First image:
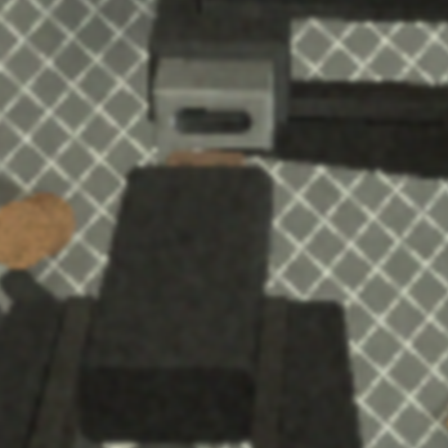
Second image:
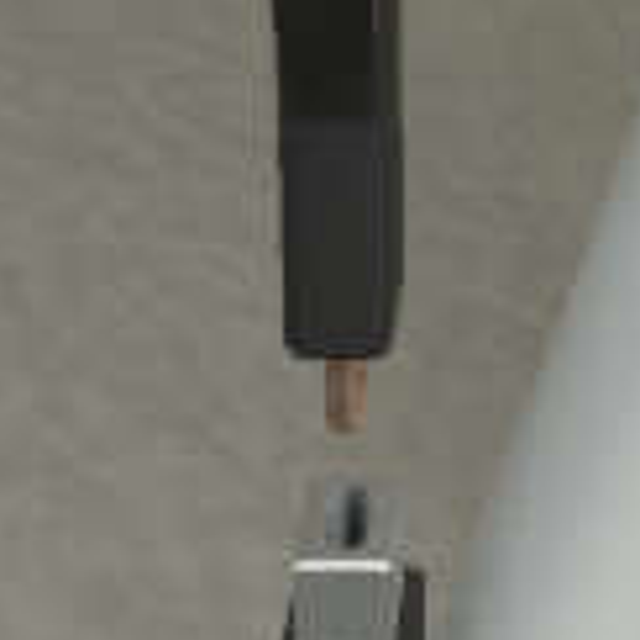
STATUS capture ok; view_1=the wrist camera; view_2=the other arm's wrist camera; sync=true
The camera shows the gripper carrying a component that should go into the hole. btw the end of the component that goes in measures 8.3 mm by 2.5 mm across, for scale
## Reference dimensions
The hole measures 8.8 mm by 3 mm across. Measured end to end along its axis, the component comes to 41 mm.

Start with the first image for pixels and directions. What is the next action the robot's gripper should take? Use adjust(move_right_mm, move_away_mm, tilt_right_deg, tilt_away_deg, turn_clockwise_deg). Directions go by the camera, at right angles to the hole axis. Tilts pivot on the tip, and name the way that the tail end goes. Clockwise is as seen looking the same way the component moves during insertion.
adjust(0.0, 0.0, 0, 0, 0)
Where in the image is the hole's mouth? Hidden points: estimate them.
(211, 121)
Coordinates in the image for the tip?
(205, 160)
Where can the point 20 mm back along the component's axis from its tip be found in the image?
(188, 267)
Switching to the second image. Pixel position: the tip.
(348, 407)
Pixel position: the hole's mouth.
(350, 517)
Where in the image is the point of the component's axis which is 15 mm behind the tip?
(344, 208)
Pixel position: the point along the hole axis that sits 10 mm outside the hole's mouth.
(348, 390)
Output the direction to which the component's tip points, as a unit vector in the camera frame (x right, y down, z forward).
[-0.01, 0.95, 0.32]
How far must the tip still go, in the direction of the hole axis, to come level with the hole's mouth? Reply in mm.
8.7 mm
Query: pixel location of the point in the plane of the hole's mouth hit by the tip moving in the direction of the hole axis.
(350, 517)
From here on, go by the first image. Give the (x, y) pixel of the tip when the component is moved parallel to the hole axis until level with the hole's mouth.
(211, 121)
